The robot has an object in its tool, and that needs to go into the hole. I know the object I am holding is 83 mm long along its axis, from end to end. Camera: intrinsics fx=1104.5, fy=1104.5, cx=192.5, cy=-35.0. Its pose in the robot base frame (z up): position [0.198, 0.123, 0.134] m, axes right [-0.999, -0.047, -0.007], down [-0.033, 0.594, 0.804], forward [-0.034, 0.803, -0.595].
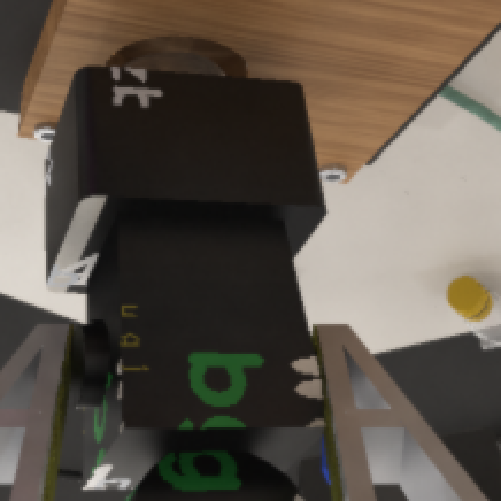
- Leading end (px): [166, 86]
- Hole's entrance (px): [176, 76]
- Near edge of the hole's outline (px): [177, 37]
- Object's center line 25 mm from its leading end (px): [178, 209]
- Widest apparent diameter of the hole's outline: 142 px
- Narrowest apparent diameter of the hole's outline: 73 px
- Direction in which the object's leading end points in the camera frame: [-0.10, -0.76, 0.64]
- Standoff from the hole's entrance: 1.4 mm
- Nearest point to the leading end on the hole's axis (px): [176, 82]
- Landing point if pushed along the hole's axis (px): [166, 79]
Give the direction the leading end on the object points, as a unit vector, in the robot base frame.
[0.10, 0.07, -0.99]
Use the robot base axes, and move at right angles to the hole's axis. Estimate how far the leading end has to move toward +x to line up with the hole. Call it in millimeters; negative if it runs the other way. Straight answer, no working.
-1.9
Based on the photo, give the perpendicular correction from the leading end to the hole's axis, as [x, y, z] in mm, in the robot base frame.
[-1.9, -1.5, 0.0]
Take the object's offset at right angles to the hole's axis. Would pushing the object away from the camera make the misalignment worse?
Yes
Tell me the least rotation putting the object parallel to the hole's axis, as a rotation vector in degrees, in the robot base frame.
[-4, 6, 0]
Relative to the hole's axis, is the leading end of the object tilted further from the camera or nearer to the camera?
Further
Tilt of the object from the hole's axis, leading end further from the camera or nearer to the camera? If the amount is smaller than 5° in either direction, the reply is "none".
none
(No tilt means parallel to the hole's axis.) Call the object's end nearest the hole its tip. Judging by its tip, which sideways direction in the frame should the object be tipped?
Right
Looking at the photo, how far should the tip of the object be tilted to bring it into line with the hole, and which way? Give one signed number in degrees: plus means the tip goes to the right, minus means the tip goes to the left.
5.9°
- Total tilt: 7.1°
